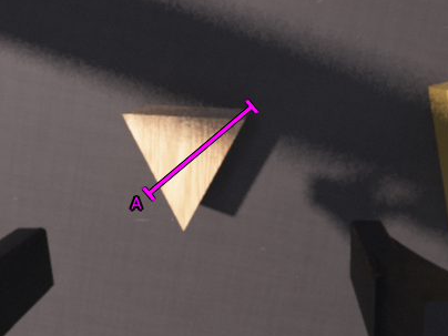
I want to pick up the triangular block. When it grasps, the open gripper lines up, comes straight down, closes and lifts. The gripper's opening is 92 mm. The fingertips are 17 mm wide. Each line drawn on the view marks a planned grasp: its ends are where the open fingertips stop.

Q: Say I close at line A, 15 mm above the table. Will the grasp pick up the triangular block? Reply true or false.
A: true
